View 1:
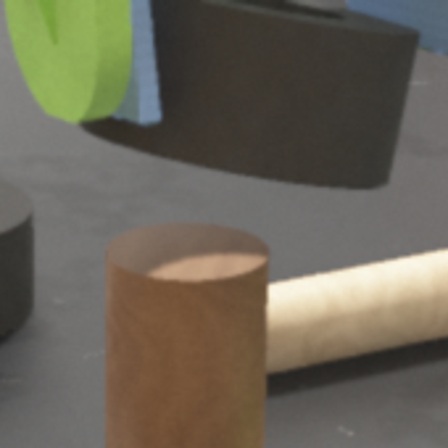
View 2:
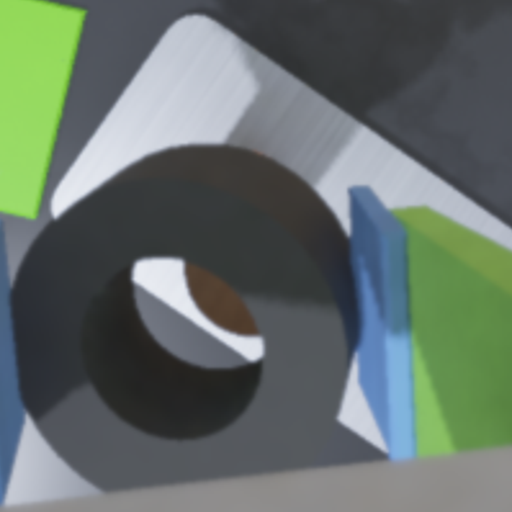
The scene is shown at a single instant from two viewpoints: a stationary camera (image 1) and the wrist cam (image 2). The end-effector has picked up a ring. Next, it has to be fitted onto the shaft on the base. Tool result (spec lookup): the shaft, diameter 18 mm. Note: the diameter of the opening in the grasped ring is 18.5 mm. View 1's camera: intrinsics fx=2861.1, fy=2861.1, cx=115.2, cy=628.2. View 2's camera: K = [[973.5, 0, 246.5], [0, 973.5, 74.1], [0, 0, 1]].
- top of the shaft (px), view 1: (187, 250)
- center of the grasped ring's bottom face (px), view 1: (232, 153)
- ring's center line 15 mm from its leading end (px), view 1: (259, 15)
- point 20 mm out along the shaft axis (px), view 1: (190, 73)
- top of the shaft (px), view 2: (254, 267)
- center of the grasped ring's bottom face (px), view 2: (211, 291)
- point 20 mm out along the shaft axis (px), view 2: (262, 311)
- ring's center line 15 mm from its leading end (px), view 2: (174, 345)
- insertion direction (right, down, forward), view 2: [-0.03, -0.03, 1.00]
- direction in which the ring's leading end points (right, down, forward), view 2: [0.21, -0.14, 0.97]
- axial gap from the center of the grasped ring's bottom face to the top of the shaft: 10.4 mm
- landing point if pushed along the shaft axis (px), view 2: (212, 269)
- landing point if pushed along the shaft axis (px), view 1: (230, 243)
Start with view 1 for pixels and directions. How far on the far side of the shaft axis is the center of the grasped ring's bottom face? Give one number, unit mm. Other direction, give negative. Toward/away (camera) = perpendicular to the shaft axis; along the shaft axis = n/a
2.5
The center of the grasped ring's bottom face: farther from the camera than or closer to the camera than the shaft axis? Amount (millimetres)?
farther, 2.5 mm
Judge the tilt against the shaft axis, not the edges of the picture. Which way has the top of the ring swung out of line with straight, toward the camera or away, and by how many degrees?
Away from the camera, 12°
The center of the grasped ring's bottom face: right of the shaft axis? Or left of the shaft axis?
right
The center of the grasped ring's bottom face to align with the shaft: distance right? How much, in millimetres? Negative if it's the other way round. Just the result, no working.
-4.7
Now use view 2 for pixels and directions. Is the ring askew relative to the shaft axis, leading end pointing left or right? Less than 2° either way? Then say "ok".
right
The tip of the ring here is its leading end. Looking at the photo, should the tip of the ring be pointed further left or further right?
It should be pointed further left.
